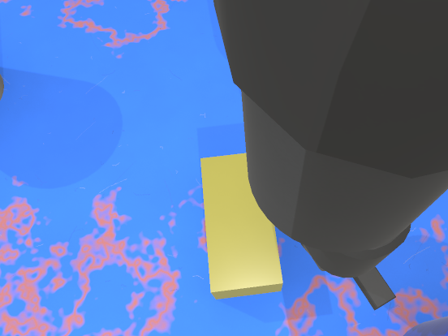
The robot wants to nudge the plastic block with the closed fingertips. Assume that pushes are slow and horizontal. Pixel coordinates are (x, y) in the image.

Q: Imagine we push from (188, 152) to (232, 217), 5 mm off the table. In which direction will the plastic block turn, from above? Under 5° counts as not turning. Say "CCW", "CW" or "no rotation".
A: no rotation
